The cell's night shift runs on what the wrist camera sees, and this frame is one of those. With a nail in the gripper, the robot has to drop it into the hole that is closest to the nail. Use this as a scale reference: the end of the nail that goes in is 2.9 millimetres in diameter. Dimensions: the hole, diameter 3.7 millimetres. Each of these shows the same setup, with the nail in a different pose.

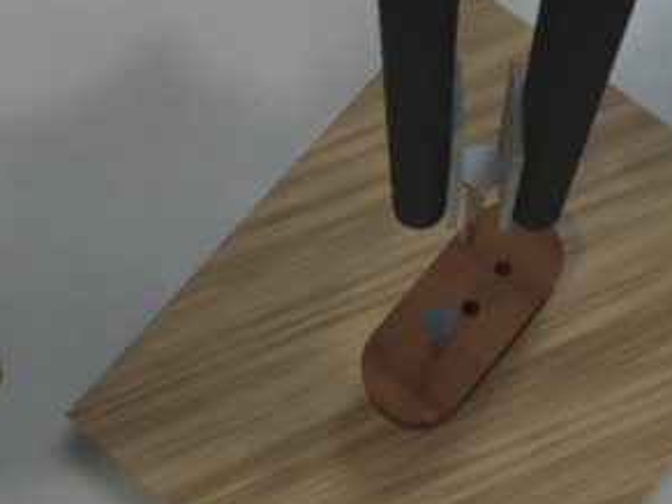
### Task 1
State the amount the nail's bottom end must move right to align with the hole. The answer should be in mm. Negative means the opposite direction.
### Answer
2.4
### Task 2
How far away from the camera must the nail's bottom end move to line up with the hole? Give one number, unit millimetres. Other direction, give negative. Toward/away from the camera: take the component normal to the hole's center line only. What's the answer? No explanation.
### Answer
-2.9
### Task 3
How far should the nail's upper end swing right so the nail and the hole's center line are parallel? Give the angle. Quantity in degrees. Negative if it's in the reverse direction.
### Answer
0
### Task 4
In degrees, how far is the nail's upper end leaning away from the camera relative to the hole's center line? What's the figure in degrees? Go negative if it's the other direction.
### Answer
0
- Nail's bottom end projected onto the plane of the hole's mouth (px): (461, 292)
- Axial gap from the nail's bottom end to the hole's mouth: 27.7 mm

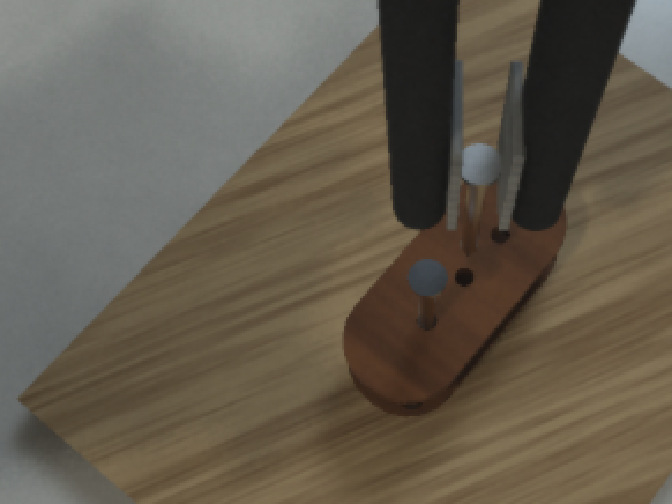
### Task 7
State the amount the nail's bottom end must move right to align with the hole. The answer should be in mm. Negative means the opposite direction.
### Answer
-0.2
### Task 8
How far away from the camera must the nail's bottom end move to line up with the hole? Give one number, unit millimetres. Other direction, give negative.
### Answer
-0.2
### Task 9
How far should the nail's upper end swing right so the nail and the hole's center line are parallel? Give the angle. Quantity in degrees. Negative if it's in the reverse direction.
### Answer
0
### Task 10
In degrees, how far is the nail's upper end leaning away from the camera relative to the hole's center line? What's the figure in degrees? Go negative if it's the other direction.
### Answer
0
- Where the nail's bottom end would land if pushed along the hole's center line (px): (465, 276)
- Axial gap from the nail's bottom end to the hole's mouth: 10.3 mm

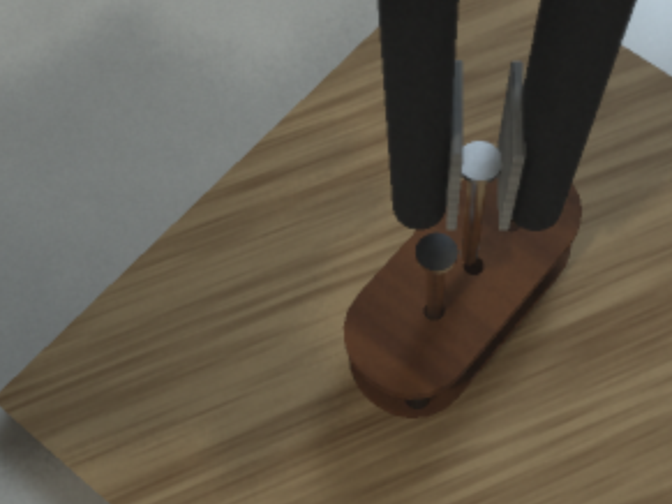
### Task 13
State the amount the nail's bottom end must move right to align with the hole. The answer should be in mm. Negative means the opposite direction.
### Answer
1.0
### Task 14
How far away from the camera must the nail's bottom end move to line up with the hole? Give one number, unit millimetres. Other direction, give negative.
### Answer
0.3
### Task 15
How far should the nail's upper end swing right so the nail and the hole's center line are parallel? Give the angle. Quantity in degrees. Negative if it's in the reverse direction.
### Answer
0
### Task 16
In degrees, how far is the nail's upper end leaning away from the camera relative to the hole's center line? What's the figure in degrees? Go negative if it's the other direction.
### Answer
0
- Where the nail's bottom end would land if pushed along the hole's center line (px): (468, 266)
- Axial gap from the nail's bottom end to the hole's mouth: 0.2 mm

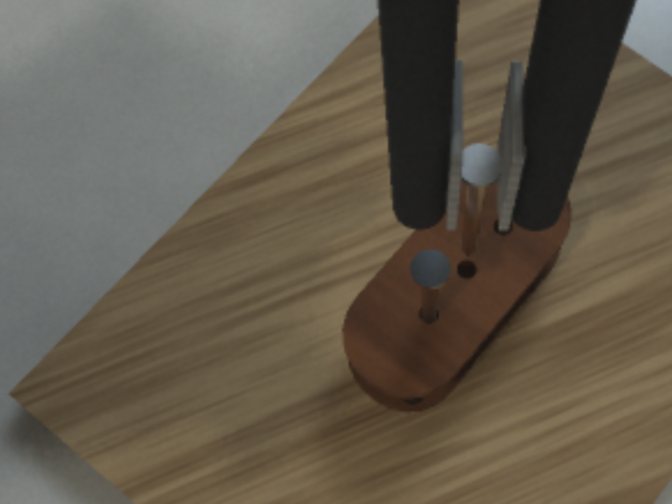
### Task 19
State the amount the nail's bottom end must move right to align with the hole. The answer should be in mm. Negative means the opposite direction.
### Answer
0.1
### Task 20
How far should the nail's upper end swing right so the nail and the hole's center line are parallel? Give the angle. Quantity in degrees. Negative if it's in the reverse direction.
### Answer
0
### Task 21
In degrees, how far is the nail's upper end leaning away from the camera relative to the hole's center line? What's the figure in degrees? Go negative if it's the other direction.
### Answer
0
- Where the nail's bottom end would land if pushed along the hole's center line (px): (466, 269)
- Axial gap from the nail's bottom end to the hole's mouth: 6.6 mm

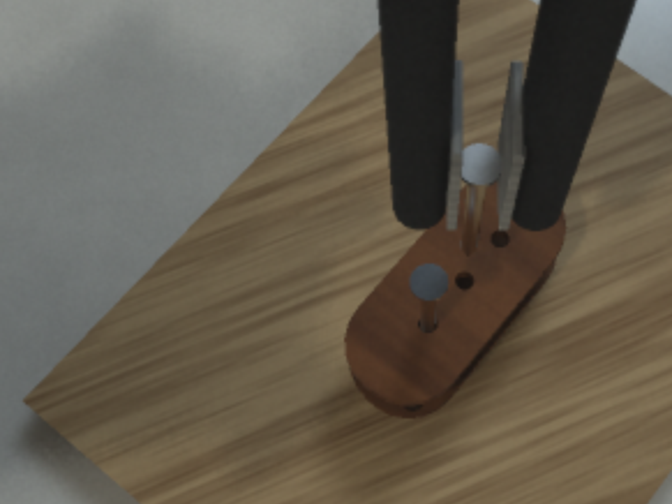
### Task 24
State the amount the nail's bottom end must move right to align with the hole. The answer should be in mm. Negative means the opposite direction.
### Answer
0.0
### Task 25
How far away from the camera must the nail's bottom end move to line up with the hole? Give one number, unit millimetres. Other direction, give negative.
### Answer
0.0
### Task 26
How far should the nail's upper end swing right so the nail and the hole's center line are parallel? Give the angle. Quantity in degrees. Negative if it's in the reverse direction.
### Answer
0
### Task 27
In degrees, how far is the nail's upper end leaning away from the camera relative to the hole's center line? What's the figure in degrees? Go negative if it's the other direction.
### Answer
0
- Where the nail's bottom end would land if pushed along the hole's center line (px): (464, 280)
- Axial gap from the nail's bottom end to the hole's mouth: 12.6 mm
